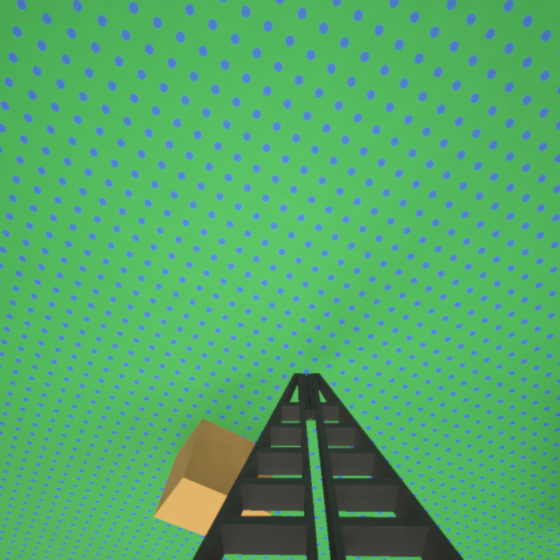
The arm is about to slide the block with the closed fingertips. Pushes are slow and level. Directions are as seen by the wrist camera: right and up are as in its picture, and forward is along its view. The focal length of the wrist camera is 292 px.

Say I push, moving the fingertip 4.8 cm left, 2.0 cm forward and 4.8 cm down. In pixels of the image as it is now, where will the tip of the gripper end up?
(217, 452)

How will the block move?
It slides, and turns counterclockwise by about 35° (seen from above).
